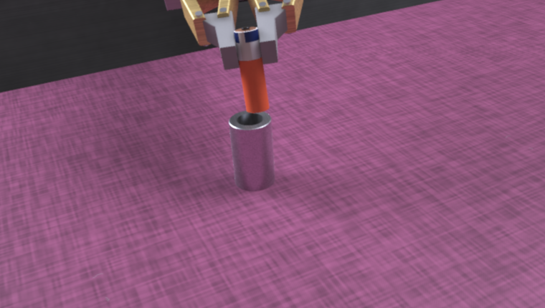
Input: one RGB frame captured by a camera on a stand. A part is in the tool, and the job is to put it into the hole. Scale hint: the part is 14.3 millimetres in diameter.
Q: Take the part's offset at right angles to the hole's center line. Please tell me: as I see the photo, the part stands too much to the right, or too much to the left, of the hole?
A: Too much to the right
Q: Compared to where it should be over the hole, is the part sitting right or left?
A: right
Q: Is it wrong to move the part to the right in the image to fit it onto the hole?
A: Yes
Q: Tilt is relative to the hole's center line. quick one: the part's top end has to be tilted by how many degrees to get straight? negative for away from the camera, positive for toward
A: +9°
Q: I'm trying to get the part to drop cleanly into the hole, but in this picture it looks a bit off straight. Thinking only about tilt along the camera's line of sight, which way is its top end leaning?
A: Away from the camera
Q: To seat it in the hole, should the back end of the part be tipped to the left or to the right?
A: right
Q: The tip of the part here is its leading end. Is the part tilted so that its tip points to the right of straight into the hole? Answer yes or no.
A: yes
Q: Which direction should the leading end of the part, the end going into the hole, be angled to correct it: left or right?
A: left
